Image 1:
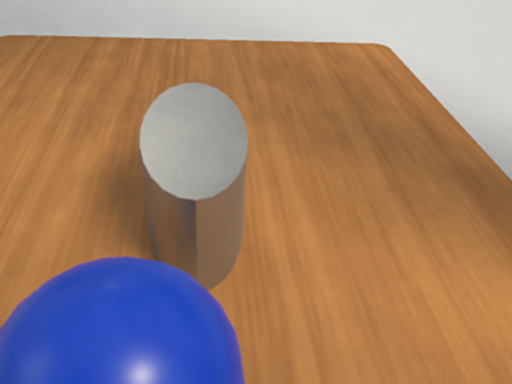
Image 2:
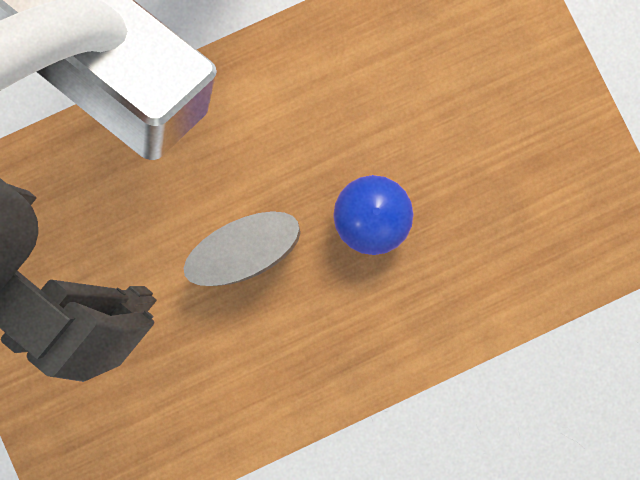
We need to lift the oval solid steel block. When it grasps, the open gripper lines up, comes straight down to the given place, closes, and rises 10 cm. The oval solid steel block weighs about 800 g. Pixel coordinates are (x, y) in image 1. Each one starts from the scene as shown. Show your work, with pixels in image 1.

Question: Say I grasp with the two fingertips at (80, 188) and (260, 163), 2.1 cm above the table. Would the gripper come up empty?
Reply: Way in: clear.
The fingers overlap it by 2.0 cm from their tips.
Width at the pads: 3.9 cm
Once gripped, the pads press on it head-on.
Weight: about 800 g
Center of mass: (195, 175), 0.1 cm horizontally from the middle of where it's gripped
The pads can hold that.
Answer: No

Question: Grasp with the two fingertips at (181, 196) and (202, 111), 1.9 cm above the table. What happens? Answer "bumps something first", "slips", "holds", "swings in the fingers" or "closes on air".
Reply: Way in: a finger hits the oval solid steel block at (212, 151).
Answer: bumps something first
